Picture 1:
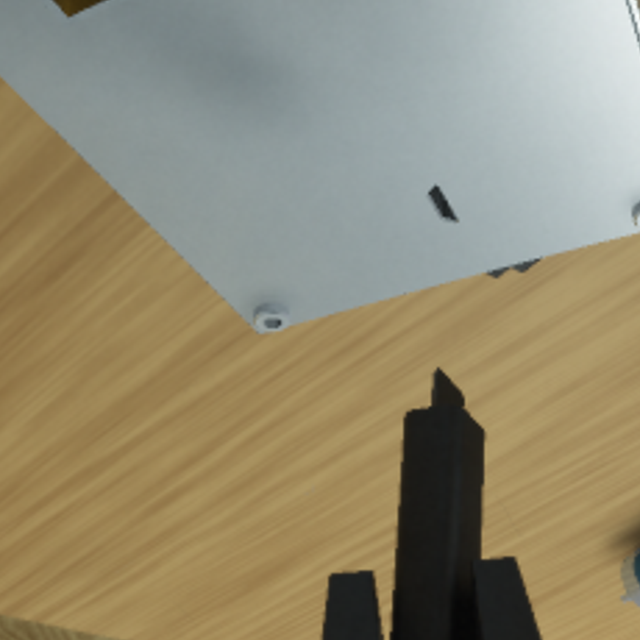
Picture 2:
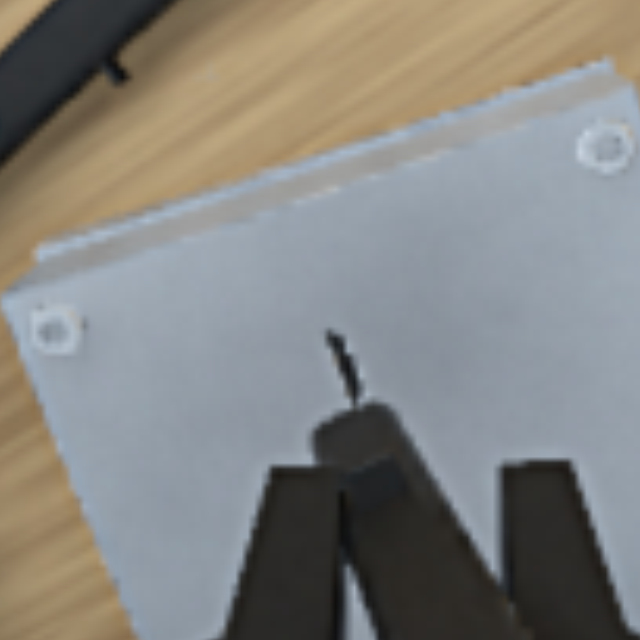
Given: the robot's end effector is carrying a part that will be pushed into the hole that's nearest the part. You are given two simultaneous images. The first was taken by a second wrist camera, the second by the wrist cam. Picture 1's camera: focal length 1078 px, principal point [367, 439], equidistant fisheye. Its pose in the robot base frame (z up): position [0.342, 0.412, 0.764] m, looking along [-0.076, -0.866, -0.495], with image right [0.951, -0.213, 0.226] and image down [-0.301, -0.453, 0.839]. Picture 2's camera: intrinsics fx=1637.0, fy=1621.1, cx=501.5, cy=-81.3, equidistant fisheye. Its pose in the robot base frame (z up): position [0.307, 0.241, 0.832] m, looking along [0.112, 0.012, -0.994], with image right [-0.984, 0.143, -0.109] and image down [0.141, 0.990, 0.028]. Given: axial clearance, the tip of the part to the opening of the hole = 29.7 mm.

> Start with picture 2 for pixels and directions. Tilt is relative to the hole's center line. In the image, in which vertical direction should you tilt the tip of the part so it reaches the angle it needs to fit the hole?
Up
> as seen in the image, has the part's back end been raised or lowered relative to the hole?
it's been raised.
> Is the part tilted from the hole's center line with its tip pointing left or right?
left
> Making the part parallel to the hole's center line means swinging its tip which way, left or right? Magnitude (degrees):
right, 7.3°
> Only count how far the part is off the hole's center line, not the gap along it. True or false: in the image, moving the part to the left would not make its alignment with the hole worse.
True
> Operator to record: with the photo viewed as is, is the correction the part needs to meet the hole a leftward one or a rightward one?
Leftward
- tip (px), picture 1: [447, 381]
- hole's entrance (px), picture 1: [441, 205]
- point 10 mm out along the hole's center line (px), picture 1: [448, 260]
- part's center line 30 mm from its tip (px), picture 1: [436, 601]
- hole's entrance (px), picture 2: [347, 369]
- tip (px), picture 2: [360, 447]
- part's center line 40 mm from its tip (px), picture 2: [426, 586]
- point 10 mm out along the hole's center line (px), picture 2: [344, 391]
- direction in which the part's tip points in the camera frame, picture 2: [-0.20, 0.07, 0.98]
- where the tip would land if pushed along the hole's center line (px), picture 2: [364, 371]
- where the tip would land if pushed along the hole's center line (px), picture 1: [428, 205]
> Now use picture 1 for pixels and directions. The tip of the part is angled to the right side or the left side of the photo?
It is angled to the right side.
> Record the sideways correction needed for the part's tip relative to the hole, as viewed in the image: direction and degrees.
Left, 7.4°
